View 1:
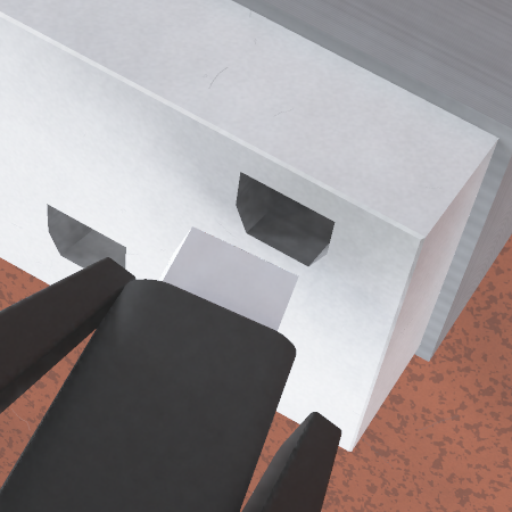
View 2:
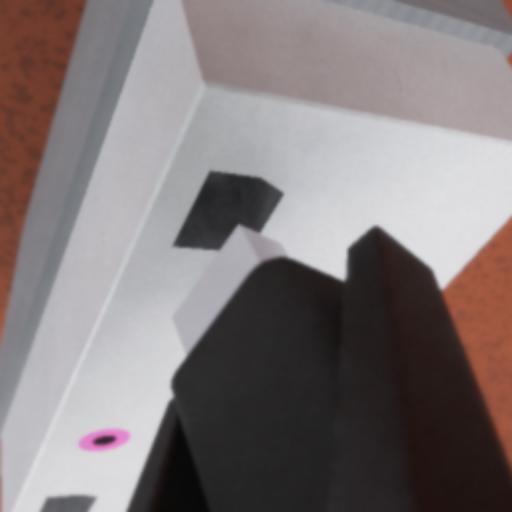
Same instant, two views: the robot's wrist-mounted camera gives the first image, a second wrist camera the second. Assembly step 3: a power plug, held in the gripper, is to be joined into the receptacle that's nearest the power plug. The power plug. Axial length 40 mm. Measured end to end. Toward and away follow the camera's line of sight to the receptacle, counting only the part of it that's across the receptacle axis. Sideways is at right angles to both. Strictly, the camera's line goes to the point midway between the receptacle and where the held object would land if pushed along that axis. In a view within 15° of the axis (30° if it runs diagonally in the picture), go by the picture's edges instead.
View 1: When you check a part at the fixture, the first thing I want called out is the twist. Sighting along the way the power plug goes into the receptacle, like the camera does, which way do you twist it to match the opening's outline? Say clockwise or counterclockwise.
counterclockwise

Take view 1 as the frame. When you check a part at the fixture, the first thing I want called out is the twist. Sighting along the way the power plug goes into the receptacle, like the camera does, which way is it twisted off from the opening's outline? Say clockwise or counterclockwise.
clockwise

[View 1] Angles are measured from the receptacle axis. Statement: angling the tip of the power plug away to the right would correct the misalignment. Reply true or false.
true

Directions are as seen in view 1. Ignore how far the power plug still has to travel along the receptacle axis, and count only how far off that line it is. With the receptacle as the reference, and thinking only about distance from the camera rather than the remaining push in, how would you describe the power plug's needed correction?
Further from the camera
